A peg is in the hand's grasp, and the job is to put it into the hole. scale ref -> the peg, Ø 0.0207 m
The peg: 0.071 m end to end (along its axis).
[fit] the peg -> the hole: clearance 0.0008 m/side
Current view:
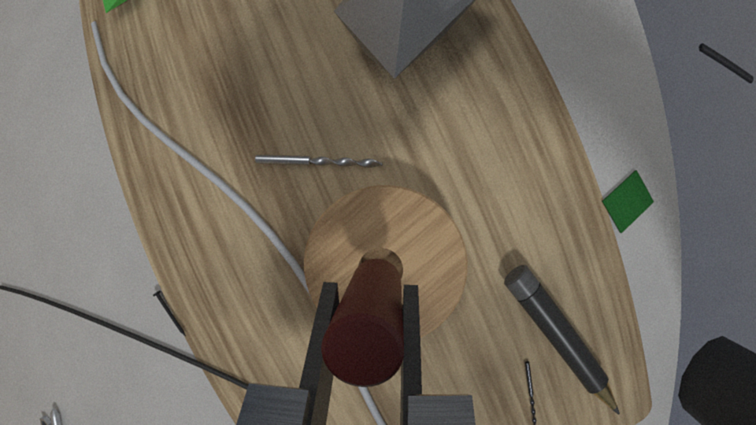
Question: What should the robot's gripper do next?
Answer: It's lined up and straight, so push it straight in.
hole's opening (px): [380, 270]
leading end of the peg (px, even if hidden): [376, 281]
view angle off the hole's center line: 12.6°
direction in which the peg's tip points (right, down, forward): [0.05, -0.07, 1.00]
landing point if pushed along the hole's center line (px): [379, 269]
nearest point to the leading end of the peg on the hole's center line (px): [377, 283]
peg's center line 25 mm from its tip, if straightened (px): [372, 298]
